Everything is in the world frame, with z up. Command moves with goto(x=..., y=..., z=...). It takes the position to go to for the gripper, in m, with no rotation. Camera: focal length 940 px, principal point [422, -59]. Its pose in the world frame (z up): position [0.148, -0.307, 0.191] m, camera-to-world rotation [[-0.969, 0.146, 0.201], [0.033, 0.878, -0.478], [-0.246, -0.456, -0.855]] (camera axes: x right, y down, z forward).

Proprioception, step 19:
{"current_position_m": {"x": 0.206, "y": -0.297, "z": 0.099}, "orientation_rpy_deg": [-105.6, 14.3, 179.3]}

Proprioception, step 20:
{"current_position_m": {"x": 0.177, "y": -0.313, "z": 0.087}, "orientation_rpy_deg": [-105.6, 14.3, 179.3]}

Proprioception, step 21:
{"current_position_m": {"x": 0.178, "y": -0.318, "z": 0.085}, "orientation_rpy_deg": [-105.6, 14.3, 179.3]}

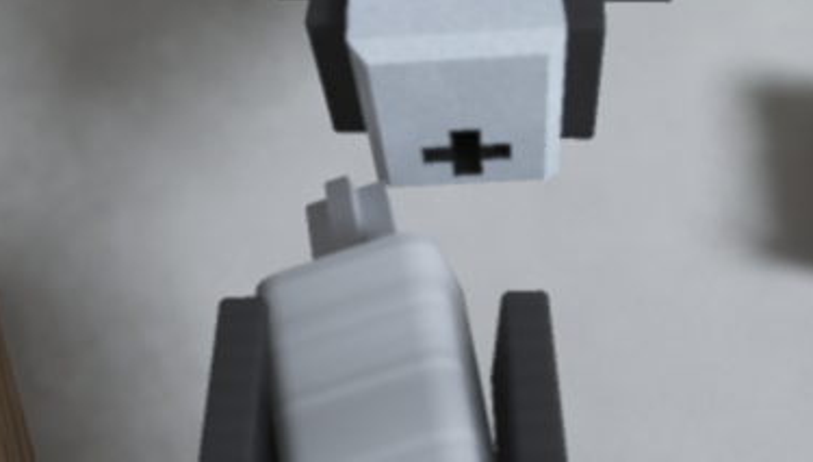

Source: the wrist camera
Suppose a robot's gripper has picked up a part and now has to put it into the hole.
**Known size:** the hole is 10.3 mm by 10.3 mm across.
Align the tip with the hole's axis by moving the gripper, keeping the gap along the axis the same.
goto(x=0.164, y=-0.318, z=0.083)
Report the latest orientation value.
[-105.6, 14.3, 179.3]
